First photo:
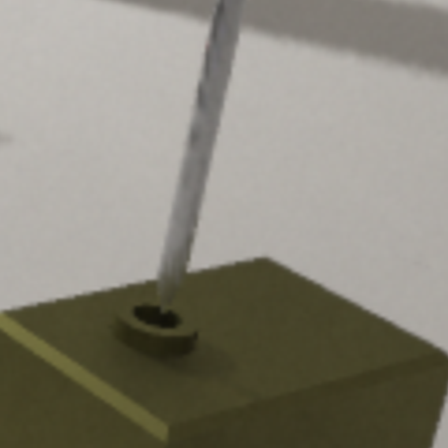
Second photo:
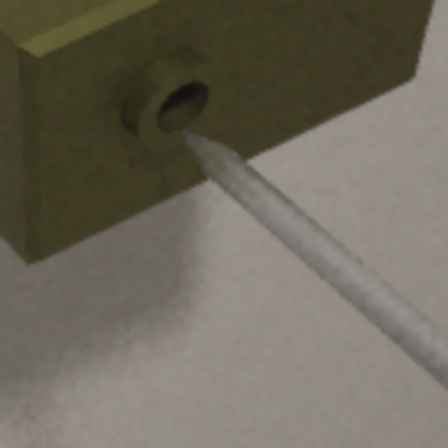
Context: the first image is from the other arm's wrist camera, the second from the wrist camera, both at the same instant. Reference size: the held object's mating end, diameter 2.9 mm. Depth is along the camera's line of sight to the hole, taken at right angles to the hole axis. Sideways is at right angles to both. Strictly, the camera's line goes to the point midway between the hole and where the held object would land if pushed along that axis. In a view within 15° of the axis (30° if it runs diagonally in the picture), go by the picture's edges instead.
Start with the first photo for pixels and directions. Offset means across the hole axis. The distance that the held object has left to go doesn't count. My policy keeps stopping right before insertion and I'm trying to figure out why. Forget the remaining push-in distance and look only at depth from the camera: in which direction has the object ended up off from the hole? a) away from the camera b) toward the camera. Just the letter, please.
b

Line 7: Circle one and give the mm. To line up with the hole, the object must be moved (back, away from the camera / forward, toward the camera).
Back, away from the camera, 1.5 mm

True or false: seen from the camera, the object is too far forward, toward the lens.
True
